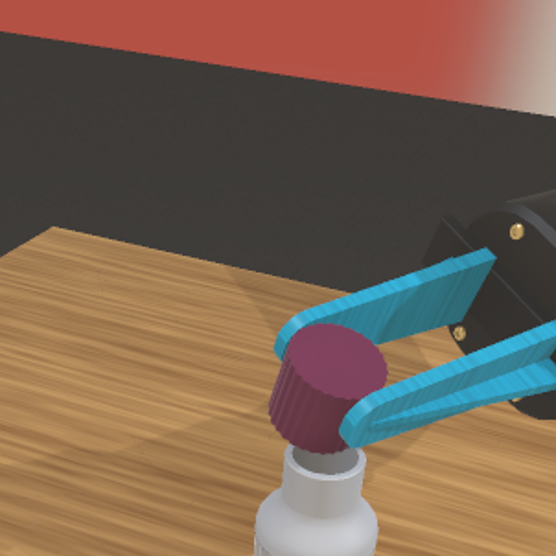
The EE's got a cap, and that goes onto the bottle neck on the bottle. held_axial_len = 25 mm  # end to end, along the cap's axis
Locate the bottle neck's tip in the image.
(325, 454)
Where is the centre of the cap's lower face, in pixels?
(314, 416)
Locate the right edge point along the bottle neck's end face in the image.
(364, 459)
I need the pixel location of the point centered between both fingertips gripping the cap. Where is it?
(312, 386)
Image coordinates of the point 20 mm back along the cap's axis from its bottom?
(333, 372)
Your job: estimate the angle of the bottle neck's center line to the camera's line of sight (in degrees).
56°
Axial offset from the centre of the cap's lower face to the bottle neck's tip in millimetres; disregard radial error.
6 mm
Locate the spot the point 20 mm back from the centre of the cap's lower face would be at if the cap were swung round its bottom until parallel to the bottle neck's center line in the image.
(321, 360)
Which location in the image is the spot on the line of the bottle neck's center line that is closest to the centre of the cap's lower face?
(327, 438)
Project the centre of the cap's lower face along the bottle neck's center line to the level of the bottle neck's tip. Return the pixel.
(313, 433)
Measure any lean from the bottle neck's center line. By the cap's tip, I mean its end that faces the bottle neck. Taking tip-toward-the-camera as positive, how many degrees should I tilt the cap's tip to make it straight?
13 degrees
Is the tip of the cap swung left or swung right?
It's swung left.
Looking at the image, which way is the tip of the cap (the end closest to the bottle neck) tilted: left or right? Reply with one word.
left
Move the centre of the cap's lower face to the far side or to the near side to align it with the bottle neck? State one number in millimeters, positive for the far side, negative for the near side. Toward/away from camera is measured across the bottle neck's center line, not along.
-12
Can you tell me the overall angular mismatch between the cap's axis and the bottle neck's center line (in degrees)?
18°
